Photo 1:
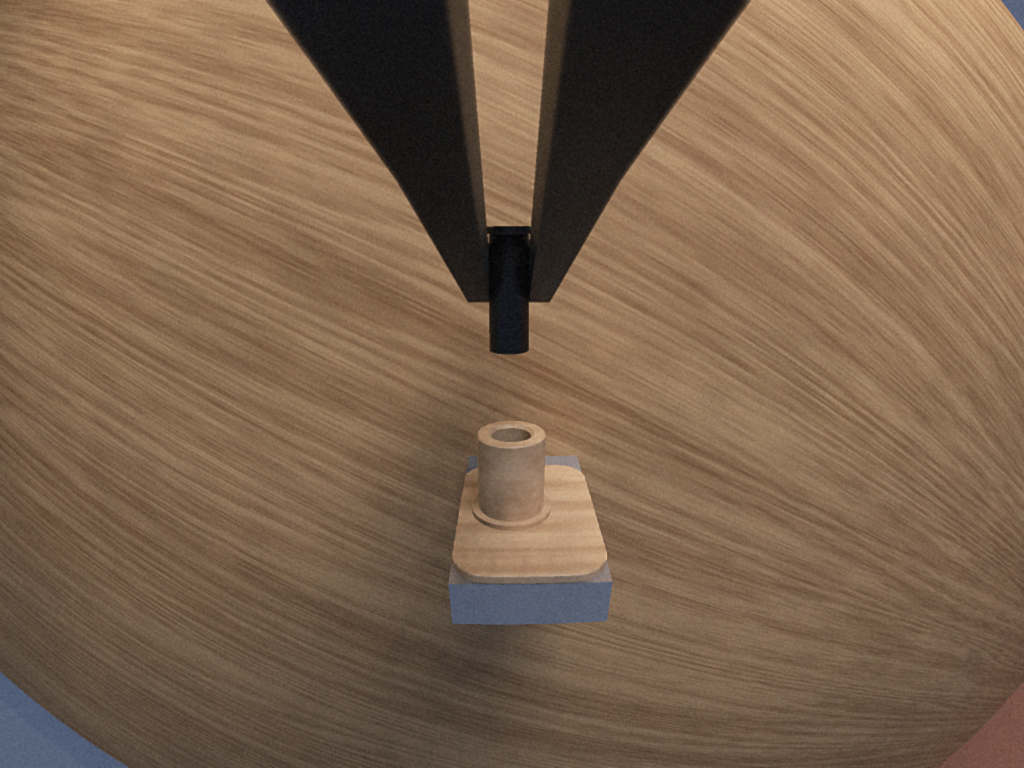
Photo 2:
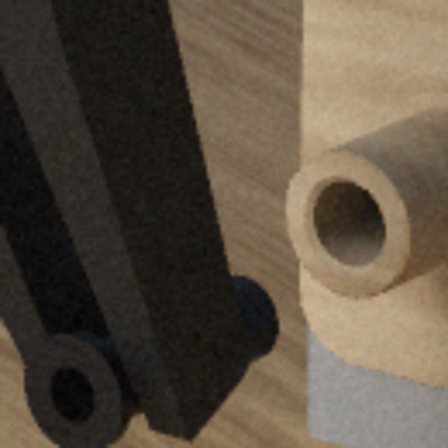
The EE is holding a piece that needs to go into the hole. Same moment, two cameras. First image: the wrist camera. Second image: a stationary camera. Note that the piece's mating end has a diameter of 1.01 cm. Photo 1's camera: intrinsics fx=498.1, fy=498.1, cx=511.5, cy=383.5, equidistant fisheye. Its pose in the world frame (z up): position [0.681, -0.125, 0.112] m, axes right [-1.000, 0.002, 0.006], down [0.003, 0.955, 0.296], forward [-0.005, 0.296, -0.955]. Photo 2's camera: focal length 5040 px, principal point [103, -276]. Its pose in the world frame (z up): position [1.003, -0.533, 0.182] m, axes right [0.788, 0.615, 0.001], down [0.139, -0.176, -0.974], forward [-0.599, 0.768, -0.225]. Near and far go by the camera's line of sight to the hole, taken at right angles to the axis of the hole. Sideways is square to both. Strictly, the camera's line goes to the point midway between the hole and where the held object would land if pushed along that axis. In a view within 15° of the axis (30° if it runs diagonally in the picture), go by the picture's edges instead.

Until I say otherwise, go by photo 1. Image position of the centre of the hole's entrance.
[511, 432]

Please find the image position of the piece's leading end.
[509, 349]

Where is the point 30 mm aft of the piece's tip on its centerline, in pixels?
[508, 231]

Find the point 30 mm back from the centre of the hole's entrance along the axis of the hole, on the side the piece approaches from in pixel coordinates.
[510, 317]

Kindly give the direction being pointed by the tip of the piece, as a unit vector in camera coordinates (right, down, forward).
[0.00, 0.96, 0.30]

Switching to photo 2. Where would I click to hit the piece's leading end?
[243, 317]

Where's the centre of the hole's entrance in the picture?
[345, 225]

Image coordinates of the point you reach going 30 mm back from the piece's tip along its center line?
[79, 391]

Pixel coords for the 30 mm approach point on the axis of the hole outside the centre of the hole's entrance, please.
[190, 293]

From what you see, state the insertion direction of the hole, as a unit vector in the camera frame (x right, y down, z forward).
[0.62, -0.18, 0.77]

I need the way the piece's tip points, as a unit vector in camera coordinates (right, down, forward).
[0.62, -0.18, 0.77]

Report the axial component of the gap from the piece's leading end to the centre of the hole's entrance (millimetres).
21 mm

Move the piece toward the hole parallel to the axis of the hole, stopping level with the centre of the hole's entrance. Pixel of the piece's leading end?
[348, 270]

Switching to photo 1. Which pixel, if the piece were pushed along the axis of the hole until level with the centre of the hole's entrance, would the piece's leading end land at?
[509, 425]

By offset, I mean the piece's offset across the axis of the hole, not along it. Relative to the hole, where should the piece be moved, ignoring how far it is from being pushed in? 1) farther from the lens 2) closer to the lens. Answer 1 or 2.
2

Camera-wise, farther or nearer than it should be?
Farther

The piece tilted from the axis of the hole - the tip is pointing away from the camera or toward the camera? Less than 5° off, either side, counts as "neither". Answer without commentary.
neither

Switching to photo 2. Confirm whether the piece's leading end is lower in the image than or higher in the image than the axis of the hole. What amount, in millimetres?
Lower, 5 mm
